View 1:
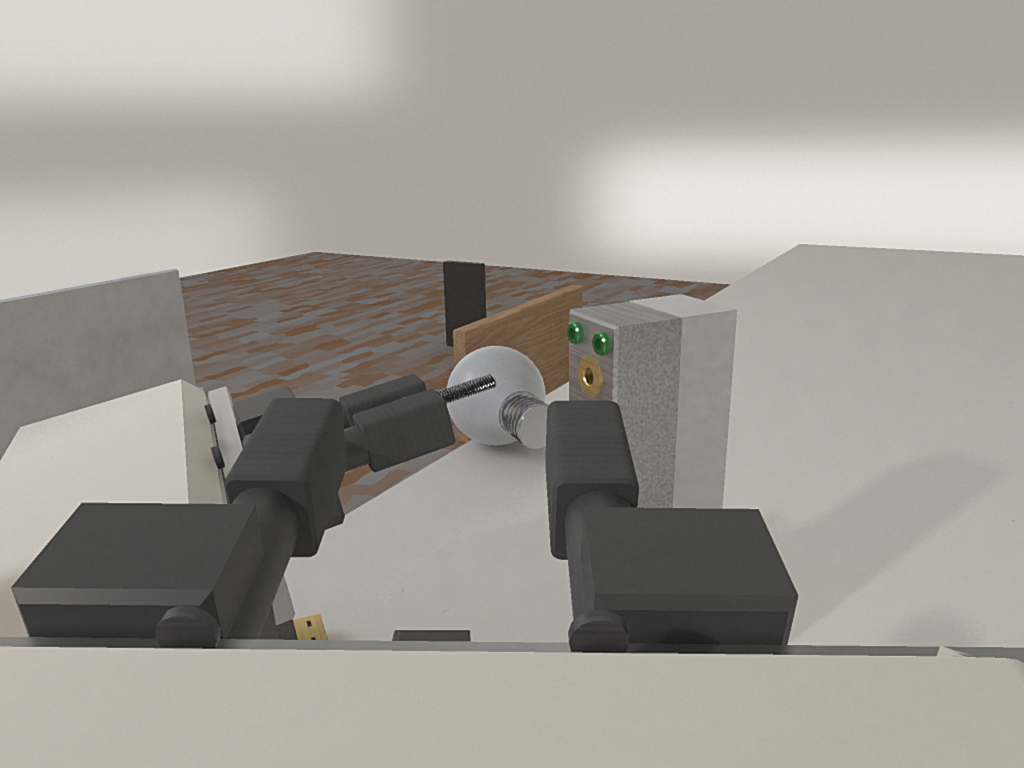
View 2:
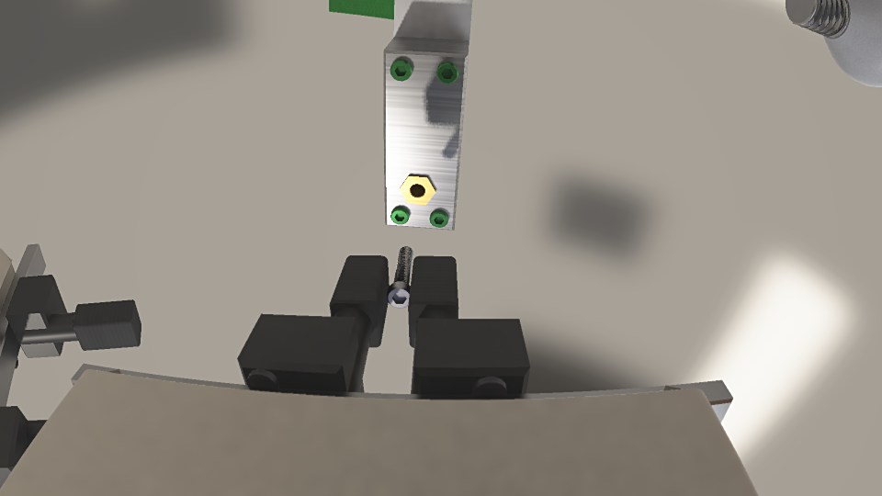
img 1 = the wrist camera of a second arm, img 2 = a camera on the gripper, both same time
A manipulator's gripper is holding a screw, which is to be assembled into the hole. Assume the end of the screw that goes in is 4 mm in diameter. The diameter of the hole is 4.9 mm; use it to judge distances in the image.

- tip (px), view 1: [493, 380]
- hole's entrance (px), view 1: [588, 376]
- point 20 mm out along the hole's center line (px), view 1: [523, 387]
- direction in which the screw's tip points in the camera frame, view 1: [0.90, -0.31, 0.30]
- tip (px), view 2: [406, 251]
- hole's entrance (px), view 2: [417, 190]
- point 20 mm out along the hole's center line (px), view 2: [410, 225]
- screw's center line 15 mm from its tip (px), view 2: [402, 279]
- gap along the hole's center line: 0.0284 m
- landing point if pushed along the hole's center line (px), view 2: [417, 199]
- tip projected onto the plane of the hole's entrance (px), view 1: [588, 364]
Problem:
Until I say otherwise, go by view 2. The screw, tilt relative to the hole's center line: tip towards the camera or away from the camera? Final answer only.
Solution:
away
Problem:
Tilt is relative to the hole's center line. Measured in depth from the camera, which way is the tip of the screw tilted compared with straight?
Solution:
Away from the camera
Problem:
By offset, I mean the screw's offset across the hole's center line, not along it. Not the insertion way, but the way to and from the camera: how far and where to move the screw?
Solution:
3.3 mm closer to the camera
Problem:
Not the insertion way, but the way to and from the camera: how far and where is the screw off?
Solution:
3.3 mm too far from the camera
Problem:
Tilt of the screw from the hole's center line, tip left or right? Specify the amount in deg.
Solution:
1 degree left
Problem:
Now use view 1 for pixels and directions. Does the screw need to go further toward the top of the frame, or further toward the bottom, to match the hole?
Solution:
Further toward the bottom
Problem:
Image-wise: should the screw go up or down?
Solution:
Down
